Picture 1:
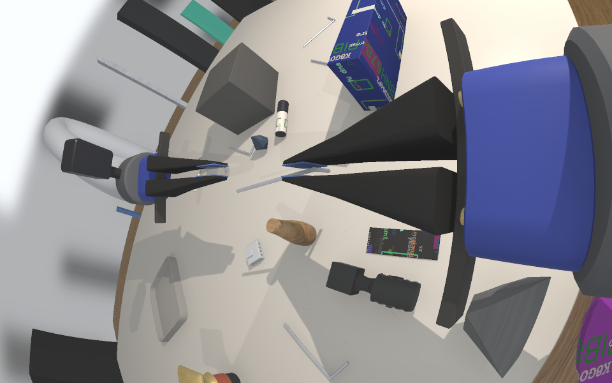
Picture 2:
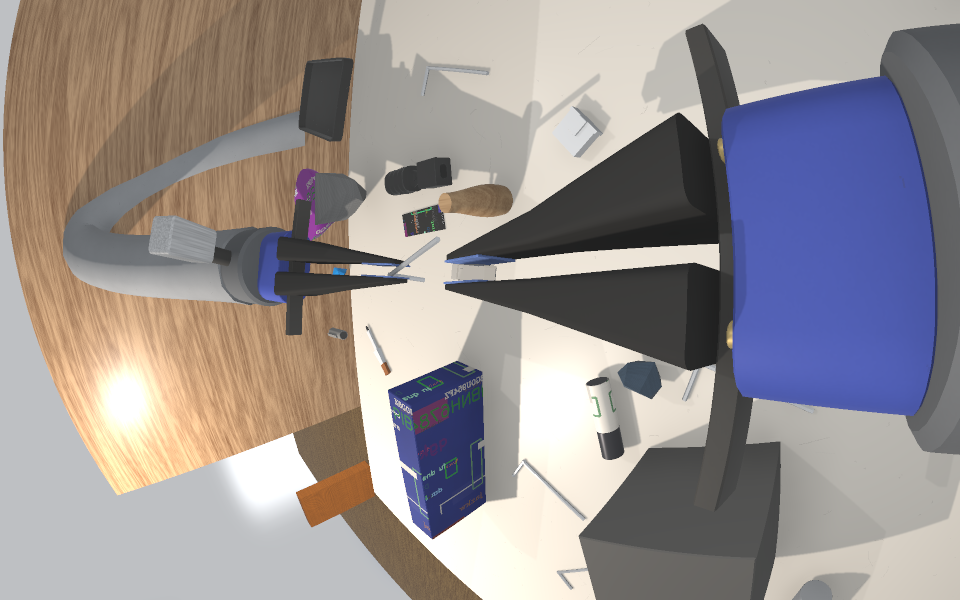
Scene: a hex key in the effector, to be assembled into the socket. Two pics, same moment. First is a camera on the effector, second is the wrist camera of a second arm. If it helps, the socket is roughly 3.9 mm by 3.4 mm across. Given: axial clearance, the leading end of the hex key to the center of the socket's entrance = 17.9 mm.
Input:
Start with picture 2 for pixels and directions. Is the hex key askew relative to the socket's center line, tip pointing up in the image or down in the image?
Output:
up

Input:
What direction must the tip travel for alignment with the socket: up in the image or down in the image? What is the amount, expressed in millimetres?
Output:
down, 15.1 mm

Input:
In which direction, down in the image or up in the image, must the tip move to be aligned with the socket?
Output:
down

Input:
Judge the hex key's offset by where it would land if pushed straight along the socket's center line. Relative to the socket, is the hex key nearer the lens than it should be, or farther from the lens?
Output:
Nearer

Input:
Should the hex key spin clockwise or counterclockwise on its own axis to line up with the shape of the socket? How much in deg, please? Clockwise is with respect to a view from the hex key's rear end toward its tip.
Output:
Unclear from this view: somewhere between 24° clockwise and 14° counterclockwise. I'd look again from closer, or from another side.

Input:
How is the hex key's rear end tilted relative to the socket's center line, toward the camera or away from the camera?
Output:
toward

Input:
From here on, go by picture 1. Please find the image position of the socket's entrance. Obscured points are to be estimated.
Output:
[226, 171]

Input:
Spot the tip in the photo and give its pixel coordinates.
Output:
[237, 191]

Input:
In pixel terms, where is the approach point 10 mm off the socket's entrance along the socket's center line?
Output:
[234, 172]

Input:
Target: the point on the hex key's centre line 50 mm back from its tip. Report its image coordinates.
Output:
[291, 175]

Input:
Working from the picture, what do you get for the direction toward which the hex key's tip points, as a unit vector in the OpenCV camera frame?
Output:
[-0.87, 0.20, 0.44]

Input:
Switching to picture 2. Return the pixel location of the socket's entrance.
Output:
[458, 271]

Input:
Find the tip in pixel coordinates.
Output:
[437, 239]

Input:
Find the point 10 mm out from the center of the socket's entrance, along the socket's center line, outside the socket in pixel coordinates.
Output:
[448, 271]

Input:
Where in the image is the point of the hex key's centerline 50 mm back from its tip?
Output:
[400, 267]

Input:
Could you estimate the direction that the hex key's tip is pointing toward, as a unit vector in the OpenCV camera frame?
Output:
[0.54, -0.19, -0.82]

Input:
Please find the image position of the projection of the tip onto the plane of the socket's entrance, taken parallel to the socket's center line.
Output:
[456, 237]

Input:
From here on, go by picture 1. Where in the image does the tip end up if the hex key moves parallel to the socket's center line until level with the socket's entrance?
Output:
[222, 189]
